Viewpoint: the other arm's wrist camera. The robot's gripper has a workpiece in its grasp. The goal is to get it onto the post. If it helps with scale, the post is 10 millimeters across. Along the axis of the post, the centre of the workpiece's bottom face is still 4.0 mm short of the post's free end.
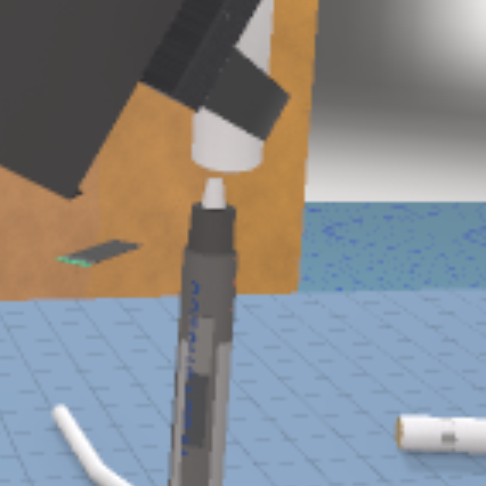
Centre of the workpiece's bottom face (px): x=226, y=158
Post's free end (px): x=215, y=178
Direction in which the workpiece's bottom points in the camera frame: [-0.05, 0.96, 0.27]
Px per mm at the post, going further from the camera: 1.0
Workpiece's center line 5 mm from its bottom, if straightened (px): x=228, y=134
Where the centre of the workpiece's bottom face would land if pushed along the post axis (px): x=225, y=177
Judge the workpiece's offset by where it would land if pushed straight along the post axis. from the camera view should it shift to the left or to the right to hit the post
to the left
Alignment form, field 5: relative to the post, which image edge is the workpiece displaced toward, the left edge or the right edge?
Right edge
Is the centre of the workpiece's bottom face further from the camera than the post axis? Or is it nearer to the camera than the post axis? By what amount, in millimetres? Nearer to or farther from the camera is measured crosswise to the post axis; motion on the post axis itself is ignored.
Hard to tell from this view: somewhere between 0 mm and 15 mm further. A closer look or another angle would help.
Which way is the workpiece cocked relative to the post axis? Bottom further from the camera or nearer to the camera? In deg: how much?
13° further
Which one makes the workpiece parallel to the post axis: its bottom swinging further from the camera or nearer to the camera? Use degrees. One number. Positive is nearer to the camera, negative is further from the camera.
13
